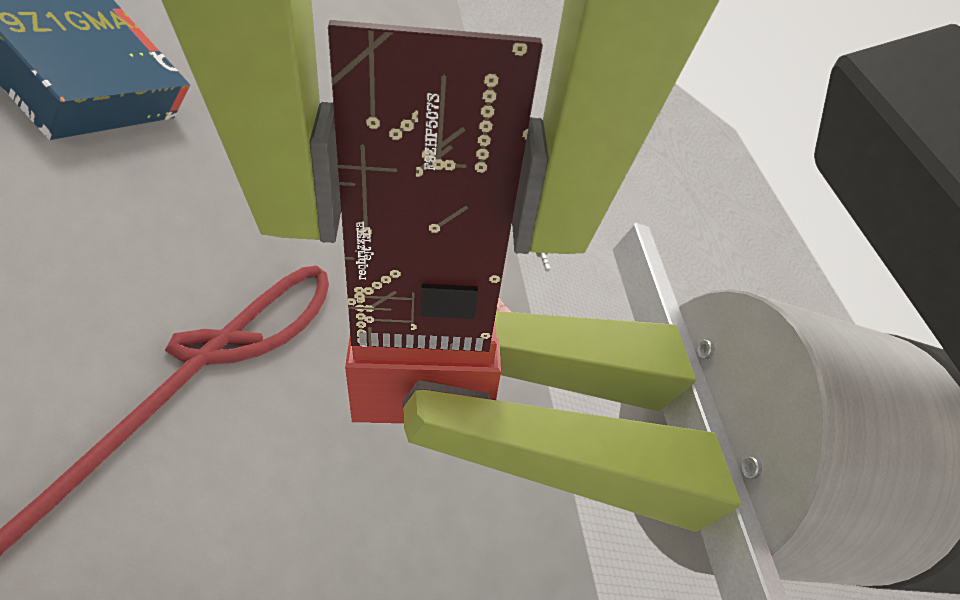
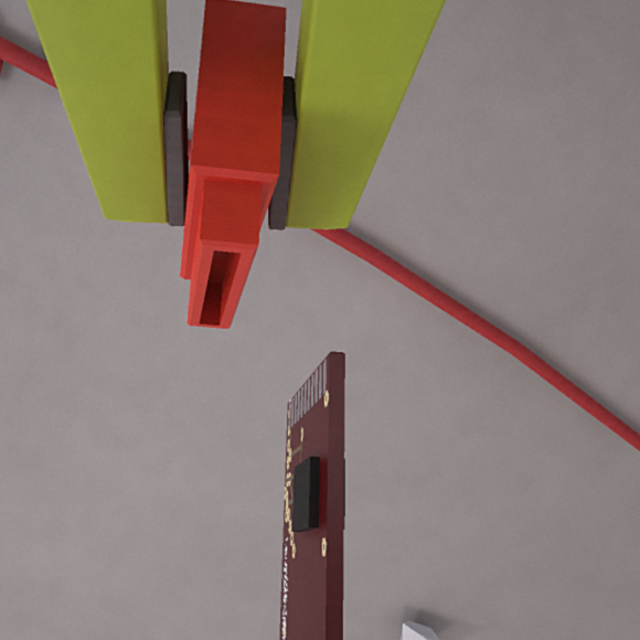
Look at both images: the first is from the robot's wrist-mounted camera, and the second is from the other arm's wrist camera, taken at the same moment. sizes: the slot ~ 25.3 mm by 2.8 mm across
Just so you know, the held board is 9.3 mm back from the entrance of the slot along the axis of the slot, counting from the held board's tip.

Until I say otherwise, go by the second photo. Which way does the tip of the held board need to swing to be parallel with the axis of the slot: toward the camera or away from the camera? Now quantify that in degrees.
Toward, 1.2°
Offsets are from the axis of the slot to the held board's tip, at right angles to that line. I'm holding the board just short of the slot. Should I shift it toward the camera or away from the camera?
I should shift it toward the camera.
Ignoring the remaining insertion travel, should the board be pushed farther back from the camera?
No.
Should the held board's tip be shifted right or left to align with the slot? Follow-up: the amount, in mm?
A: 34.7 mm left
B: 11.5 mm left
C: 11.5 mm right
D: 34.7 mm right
B
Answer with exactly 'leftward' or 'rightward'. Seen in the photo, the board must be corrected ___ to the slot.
leftward
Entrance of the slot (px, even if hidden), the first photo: x=425, y=328
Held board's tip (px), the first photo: x=420, y=345
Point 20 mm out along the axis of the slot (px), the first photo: x=426, y=256
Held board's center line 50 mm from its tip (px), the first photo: x=434, y=89
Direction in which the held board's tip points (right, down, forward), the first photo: [-0.10, 0.67, 0.74]
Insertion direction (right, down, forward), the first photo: [-0.08, 0.67, 0.74]
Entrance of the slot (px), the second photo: x=217, y=293
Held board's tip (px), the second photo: x=312, y=380
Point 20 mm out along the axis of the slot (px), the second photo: x=204, y=467
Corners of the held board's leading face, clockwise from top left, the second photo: x=329, y=350, x=345, y=351, x=299, y=402, x=287, y=401
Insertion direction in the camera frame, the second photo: [0.05, -0.95, 0.32]
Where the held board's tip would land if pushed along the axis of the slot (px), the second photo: x=314, y=303
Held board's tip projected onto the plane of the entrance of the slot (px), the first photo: x=420, y=376
